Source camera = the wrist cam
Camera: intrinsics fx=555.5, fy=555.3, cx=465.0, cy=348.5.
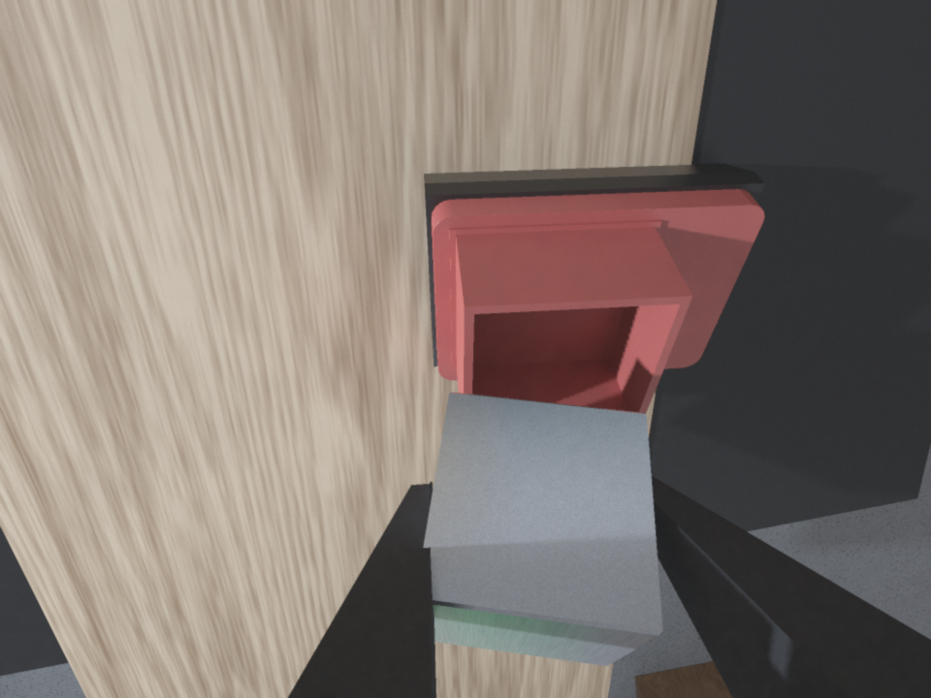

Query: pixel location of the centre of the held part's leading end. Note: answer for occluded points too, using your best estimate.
(536, 444)

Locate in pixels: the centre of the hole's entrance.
(564, 377)

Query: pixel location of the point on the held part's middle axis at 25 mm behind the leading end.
(532, 515)

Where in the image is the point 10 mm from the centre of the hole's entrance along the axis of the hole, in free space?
(570, 400)

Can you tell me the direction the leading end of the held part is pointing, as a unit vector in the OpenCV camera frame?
[0.12, -0.80, 0.58]

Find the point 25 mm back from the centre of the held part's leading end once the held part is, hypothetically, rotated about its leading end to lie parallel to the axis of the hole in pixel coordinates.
(549, 511)

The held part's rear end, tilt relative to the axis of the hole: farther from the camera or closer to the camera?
Farther

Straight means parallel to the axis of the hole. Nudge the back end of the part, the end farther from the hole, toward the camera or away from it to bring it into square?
Toward the camera

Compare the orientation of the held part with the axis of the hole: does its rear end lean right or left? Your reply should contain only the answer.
Left

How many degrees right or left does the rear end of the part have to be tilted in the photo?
13° right.

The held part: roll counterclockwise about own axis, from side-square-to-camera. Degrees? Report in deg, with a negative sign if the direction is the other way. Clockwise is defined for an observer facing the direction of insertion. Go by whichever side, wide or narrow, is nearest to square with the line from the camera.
-5

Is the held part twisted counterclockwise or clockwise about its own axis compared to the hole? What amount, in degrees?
0°

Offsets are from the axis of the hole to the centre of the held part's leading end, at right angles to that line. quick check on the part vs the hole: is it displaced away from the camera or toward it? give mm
away from the camera, 14 mm

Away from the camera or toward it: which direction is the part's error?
Away from the camera.
